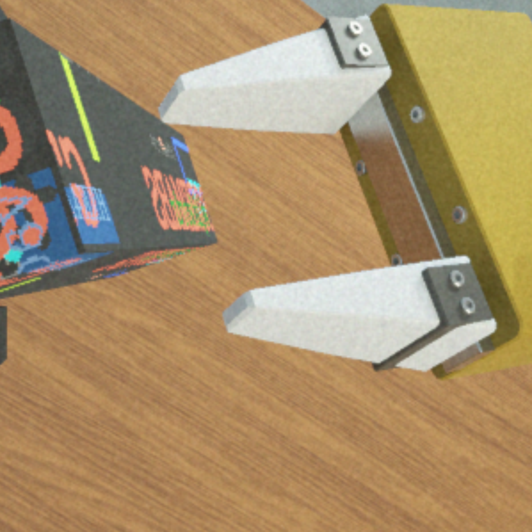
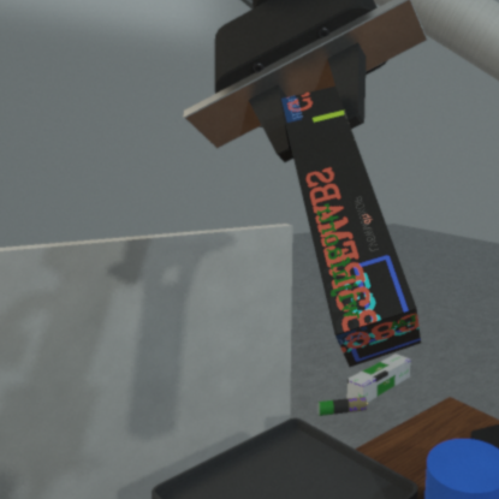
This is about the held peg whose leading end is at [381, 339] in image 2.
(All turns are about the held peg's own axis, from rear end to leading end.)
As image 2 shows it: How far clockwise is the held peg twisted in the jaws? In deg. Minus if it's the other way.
18
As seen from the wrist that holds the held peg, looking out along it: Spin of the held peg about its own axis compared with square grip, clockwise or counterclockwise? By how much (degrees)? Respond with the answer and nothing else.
Counterclockwise, 18 degrees
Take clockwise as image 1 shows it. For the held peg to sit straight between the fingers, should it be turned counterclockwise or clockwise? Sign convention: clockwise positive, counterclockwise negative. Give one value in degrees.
18
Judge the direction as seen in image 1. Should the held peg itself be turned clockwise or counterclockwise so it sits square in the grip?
Clockwise
